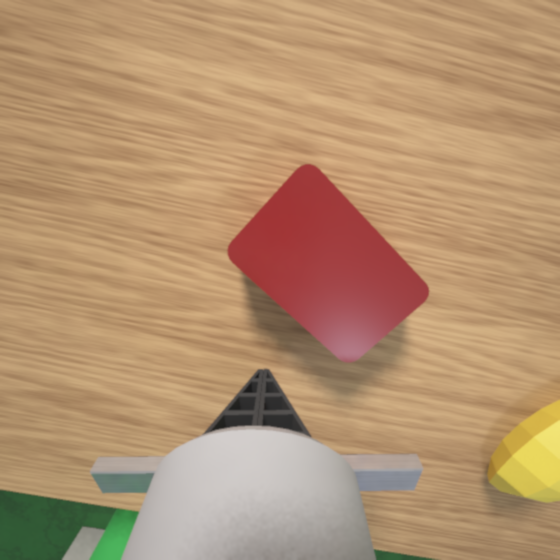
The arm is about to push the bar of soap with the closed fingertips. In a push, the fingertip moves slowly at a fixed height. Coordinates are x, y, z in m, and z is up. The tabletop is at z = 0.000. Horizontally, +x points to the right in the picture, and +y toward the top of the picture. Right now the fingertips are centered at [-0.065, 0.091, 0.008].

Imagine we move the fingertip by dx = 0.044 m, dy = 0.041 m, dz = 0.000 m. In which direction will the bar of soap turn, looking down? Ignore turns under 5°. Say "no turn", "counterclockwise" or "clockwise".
counterclockwise
